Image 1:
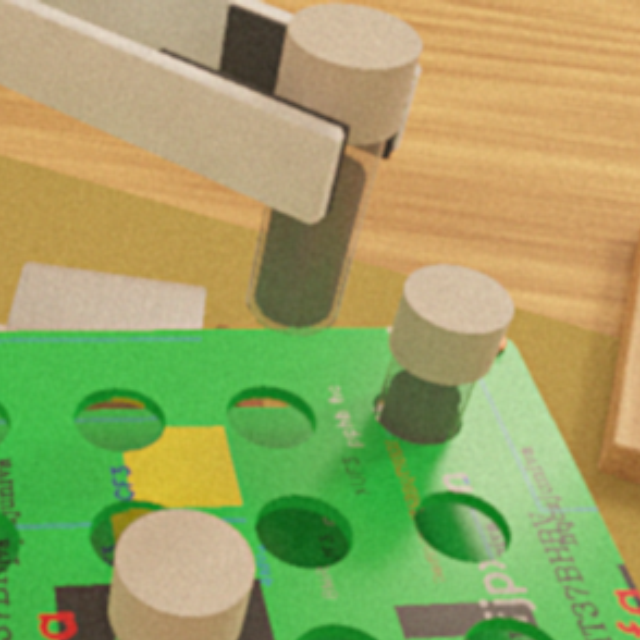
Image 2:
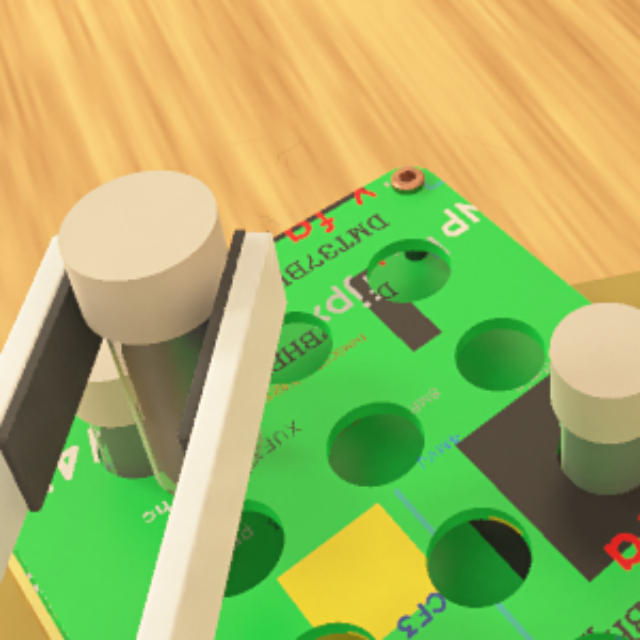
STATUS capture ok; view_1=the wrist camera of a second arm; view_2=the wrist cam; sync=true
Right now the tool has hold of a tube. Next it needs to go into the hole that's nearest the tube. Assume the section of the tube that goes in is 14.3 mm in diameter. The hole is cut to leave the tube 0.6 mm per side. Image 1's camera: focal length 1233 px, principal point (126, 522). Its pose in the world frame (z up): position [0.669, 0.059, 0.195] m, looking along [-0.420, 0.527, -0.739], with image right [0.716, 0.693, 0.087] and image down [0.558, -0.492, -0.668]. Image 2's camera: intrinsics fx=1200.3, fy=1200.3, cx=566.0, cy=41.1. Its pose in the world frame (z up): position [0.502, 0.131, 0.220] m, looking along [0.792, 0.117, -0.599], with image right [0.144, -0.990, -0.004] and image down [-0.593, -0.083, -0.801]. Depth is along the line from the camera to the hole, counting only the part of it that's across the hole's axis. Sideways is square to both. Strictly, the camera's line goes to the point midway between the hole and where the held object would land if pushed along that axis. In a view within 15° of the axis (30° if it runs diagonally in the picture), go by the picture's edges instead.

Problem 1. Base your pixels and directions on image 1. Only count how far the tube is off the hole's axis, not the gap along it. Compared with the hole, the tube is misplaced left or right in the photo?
Left
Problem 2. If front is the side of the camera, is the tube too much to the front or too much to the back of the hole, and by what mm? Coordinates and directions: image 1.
Too much to the front, 1.0 mm.
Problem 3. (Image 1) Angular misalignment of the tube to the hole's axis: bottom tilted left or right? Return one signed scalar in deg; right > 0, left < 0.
0
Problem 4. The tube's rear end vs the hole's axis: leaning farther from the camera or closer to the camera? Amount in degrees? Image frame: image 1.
0 degrees
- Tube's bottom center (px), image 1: (291, 309)
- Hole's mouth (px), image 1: (271, 416)
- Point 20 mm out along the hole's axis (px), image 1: (293, 322)
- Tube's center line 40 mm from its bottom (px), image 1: (348, 63)
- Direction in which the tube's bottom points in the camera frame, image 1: [-0.09, 0.67, 0.74]
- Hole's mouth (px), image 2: (230, 546)
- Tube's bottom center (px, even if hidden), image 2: (209, 455)
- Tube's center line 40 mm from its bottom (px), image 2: (145, 246)
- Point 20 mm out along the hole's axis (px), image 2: (205, 465)
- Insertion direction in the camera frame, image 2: [0.00, 0.80, 0.60]
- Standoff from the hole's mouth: 23.0 mm
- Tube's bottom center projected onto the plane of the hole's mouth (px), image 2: (238, 549)
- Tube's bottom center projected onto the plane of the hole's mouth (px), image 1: (265, 419)
